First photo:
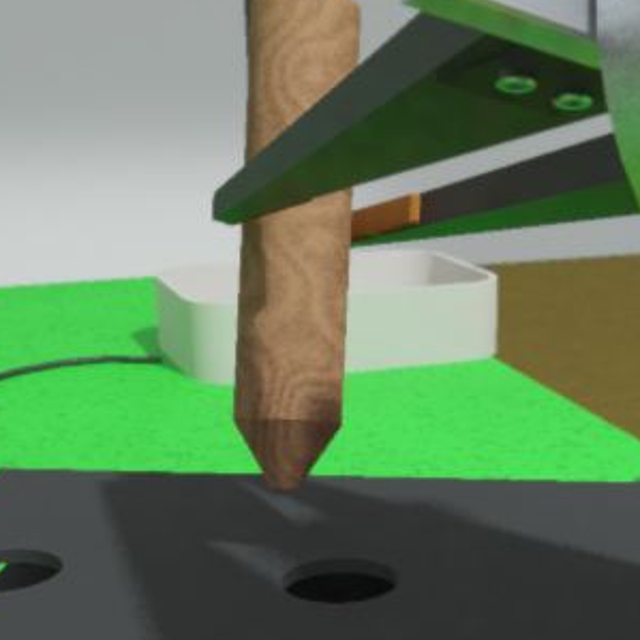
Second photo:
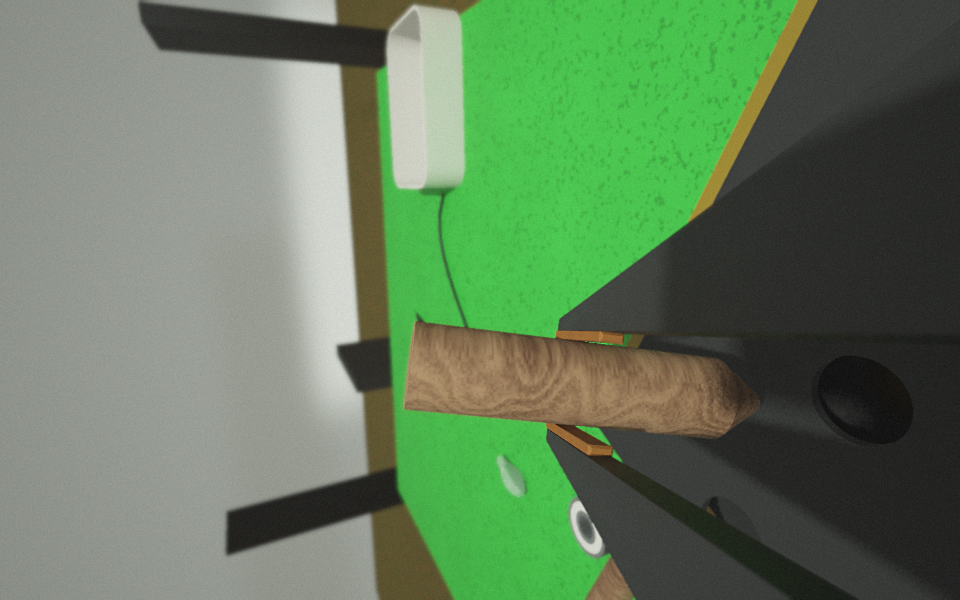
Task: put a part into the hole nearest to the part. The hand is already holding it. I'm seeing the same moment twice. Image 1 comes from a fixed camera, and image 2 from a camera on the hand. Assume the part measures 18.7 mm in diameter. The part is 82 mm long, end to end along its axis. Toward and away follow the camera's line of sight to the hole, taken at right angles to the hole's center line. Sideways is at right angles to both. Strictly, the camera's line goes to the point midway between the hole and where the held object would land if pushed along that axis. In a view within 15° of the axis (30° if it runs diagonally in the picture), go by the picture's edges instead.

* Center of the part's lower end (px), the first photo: (284, 489)
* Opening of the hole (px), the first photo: (340, 579)
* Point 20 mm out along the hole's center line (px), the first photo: (336, 464)
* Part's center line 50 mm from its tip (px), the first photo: (297, 195)
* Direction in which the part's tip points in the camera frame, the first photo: [-0.05, 1.00, 0.03]
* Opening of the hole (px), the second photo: (858, 400)
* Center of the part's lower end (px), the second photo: (753, 402)
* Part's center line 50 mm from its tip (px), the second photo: (552, 380)
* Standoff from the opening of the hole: 11 mm
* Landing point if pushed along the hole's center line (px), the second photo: (784, 392)
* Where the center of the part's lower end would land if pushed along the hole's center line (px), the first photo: (287, 551)
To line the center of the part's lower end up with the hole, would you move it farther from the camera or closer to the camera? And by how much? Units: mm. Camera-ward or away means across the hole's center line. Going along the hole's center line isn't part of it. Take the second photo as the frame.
Closer, 15 mm
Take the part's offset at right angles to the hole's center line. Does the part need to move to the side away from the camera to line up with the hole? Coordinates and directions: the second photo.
No
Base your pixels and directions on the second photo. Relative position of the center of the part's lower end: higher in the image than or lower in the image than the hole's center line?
Higher
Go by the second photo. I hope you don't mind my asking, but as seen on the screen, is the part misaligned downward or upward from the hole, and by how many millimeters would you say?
Upward, 6 mm
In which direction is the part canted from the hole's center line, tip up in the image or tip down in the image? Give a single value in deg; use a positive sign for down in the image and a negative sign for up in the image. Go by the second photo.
+19
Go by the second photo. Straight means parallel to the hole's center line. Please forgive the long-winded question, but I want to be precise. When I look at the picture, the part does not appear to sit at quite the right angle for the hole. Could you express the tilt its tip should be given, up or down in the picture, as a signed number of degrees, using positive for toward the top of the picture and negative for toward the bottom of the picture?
+19°
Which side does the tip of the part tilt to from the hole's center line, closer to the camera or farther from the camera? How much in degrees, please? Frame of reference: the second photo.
Closer, 8°
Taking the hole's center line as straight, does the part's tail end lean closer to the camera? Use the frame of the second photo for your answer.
No
